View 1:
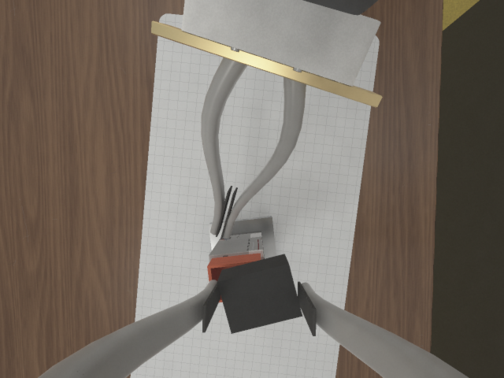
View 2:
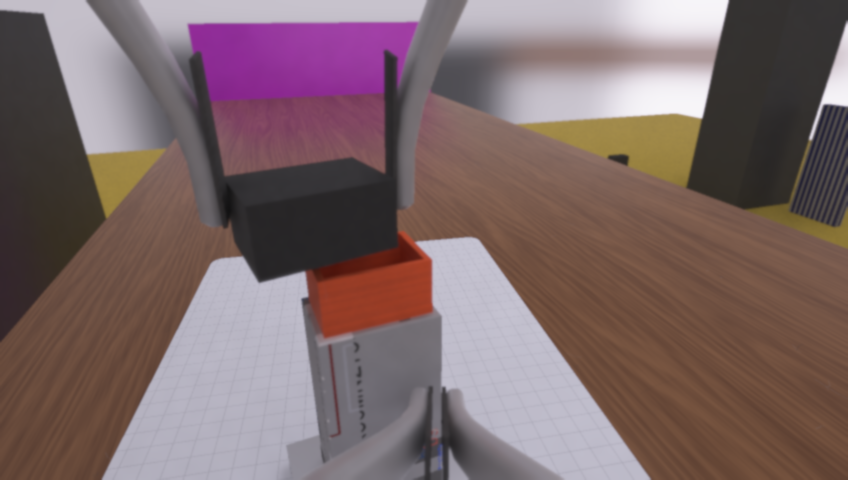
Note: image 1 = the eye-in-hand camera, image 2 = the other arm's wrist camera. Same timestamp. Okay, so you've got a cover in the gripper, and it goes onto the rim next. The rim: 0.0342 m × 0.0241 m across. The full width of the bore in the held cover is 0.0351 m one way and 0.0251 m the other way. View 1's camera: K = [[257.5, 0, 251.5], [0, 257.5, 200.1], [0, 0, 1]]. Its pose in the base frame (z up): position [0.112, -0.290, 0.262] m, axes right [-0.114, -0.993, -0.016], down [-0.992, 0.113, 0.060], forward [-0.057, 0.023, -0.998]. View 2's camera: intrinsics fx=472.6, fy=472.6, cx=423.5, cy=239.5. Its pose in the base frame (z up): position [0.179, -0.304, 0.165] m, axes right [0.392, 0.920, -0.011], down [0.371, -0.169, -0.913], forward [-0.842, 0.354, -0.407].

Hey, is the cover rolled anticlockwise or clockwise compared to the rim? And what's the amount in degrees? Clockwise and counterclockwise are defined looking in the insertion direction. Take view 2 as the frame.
anticlockwise, 8.3 degrees

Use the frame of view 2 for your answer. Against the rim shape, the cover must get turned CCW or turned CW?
CW

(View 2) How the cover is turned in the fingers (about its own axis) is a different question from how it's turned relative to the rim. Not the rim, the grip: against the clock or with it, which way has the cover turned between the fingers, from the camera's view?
against

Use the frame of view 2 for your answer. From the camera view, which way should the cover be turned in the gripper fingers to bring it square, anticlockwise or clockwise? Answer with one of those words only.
clockwise

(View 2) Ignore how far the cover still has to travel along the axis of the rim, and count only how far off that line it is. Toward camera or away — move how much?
2.0 mm away from the camera.

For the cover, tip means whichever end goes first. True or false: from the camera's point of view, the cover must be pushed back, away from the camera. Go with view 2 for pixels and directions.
True

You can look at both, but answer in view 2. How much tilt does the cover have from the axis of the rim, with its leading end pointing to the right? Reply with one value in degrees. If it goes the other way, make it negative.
0.0

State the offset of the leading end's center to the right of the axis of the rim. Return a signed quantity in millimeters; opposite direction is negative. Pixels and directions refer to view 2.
-14.5
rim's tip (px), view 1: (236, 282)
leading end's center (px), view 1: (259, 284)
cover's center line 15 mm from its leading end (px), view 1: (259, 294)
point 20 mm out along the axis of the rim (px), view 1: (233, 295)
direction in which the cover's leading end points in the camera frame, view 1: [0.02, -0.06, 1.00]
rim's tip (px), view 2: (365, 253)
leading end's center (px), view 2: (315, 245)
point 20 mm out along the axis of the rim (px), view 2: (361, 191)
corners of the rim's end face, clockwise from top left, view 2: (302, 248), (403, 230), (432, 259), (317, 282)
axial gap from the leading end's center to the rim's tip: 5.2 mm
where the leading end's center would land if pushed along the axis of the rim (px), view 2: (316, 261)
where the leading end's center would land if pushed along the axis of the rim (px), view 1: (259, 281)

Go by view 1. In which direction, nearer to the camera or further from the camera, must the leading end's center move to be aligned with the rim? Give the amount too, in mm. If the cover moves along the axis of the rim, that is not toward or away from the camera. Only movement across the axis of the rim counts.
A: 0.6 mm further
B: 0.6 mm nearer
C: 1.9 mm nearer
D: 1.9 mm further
D

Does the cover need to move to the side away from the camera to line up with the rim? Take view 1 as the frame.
Yes
